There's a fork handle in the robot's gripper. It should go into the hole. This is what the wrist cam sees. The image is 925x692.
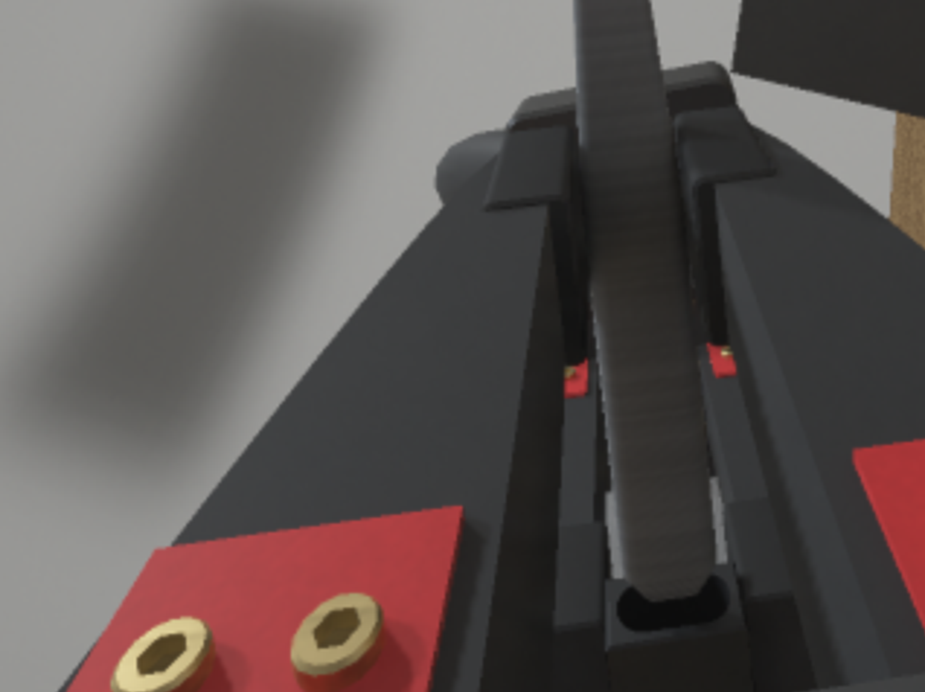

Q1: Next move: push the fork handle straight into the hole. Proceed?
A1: Yes. It's lined up and straight, so push it straight in.
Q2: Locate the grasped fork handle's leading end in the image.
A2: (672, 588)
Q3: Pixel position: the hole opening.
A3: (673, 601)
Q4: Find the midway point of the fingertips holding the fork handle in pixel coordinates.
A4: (631, 189)
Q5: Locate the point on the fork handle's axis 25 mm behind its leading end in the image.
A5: (655, 426)
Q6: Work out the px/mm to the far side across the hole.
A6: 6.3
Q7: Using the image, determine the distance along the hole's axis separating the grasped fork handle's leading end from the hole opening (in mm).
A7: 2
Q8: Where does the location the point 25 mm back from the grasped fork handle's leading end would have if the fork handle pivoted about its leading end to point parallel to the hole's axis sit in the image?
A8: (655, 426)
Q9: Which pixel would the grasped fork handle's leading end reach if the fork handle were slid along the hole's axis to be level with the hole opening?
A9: (673, 601)
